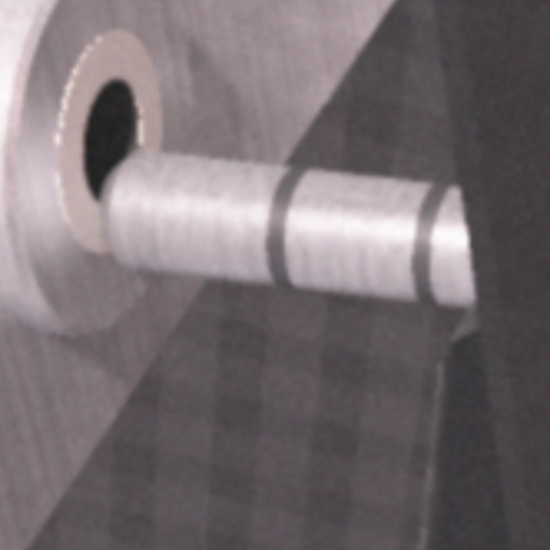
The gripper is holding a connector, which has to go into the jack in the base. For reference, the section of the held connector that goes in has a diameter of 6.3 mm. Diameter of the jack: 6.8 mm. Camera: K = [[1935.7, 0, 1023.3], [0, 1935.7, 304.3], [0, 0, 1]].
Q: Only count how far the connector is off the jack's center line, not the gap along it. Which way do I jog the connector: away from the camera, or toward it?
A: toward
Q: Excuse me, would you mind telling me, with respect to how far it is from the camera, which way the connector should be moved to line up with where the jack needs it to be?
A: Nearer the camera
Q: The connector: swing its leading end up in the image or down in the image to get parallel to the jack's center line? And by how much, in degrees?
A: 0°
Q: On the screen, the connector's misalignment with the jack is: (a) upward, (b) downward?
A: (b) downward
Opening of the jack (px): [112, 142]
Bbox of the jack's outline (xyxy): [81, 78, 141, 206]
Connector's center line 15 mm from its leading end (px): [402, 240]
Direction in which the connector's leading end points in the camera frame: [-0.99, -0.11, -0.02]
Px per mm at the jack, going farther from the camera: 8.7
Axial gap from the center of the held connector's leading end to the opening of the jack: 0.1 mm
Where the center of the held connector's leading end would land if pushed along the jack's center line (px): [115, 207]
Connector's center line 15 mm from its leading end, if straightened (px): [402, 240]
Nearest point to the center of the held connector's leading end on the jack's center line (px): [115, 142]
